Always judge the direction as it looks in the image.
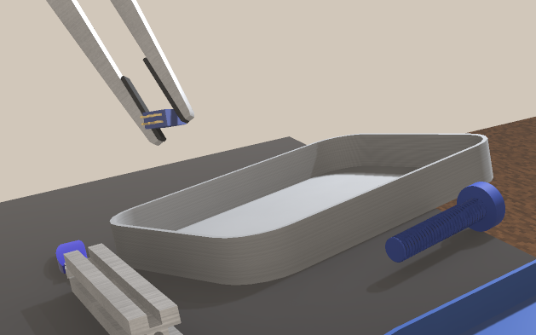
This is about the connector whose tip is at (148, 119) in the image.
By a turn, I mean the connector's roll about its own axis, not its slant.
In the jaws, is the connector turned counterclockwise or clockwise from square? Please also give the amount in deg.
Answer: clockwise, 28.4°
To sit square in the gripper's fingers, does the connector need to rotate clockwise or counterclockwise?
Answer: counterclockwise
